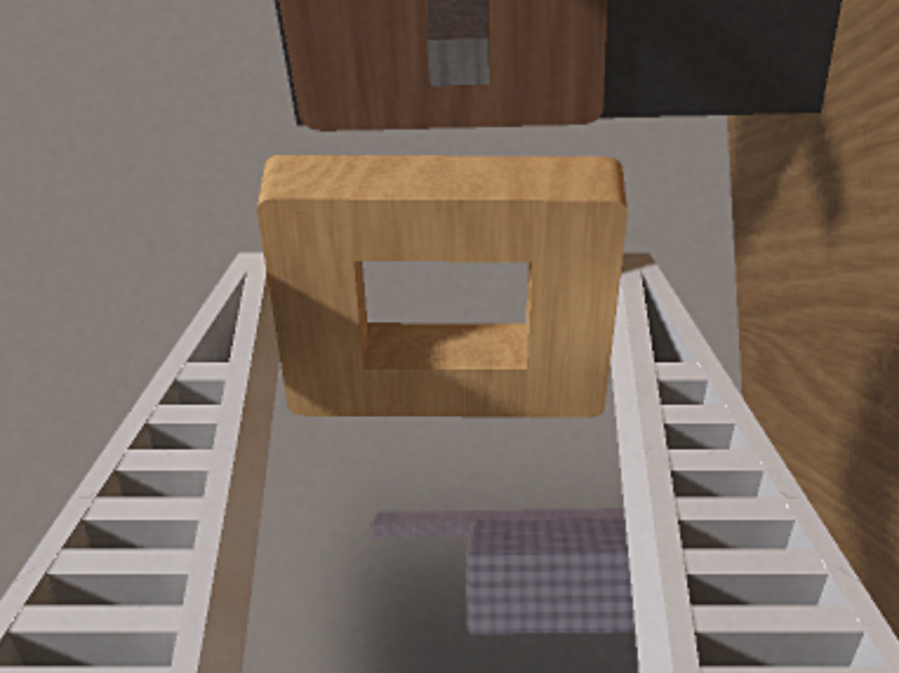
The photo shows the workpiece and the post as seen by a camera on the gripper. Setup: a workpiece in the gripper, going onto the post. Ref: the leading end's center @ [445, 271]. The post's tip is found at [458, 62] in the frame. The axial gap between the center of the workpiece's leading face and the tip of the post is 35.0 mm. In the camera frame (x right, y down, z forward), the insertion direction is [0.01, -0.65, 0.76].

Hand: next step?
Twist the workpiece 2° anticlockwise, as seen from its tail end. Then slide it straight on.
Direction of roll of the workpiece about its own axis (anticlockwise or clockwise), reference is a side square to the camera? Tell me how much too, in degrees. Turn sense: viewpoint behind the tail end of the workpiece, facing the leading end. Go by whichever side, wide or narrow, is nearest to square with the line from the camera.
anticlockwise, 2°
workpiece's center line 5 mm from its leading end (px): [444, 306]
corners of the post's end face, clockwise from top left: [426, 40], [487, 38], [489, 84], [430, 85]
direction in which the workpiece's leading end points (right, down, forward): [0.01, -0.65, 0.76]
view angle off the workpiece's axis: 50°
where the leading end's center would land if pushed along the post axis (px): [451, 71]
